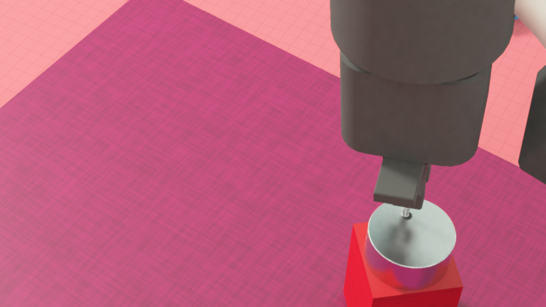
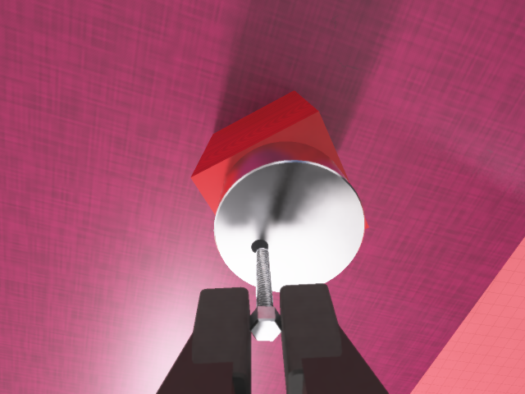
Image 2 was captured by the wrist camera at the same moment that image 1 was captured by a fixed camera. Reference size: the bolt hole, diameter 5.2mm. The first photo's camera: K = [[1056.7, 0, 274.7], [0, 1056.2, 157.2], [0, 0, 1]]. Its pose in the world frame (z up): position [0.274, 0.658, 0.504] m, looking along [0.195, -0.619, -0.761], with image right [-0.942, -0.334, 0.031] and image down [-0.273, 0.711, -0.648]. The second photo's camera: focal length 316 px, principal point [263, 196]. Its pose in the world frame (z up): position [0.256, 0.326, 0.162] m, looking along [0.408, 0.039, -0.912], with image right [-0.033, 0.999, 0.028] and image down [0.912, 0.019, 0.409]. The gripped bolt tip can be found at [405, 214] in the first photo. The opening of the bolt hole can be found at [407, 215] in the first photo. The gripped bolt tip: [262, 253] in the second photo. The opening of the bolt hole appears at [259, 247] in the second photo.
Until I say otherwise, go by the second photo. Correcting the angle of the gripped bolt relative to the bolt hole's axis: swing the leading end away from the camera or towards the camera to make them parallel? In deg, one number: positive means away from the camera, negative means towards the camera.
0

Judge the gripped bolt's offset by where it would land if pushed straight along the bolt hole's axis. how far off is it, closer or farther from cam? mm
farther, 1 mm

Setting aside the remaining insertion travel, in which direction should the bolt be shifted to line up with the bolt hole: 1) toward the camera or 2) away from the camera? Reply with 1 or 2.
1

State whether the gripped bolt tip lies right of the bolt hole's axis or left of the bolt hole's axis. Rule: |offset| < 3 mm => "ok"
ok

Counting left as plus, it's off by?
-1 mm

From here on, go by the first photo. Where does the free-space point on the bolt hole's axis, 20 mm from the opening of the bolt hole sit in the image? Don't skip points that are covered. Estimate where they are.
[412, 190]

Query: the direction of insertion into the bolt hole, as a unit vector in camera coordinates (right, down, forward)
[-0.03, 0.65, 0.76]

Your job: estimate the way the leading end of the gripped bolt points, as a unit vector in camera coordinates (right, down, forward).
[-0.03, 0.65, 0.76]

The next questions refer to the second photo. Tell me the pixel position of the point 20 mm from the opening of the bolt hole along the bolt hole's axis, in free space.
[261, 294]

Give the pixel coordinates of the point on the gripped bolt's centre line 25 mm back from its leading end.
[265, 318]

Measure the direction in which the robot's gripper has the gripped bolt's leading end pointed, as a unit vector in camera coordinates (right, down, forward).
[-0.03, -0.41, 0.91]

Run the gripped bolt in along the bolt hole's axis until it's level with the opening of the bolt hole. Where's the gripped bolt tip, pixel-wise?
[262, 250]

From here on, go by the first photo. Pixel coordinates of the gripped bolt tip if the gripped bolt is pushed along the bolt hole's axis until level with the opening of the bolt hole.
[404, 216]
